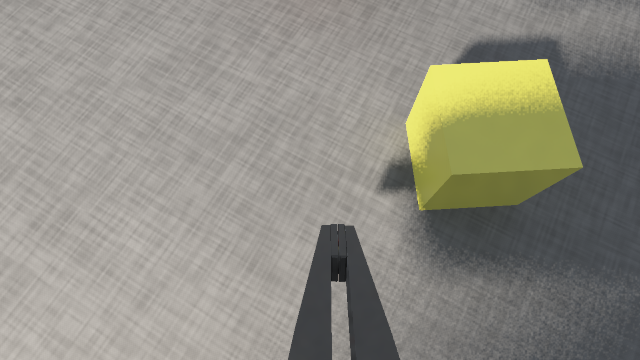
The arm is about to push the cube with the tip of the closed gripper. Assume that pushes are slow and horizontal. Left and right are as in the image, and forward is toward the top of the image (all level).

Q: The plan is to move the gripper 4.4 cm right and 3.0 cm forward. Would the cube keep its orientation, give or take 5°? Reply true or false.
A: false

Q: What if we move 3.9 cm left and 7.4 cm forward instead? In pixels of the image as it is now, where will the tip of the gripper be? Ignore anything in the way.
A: (234, 50)

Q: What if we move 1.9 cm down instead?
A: (335, 247)
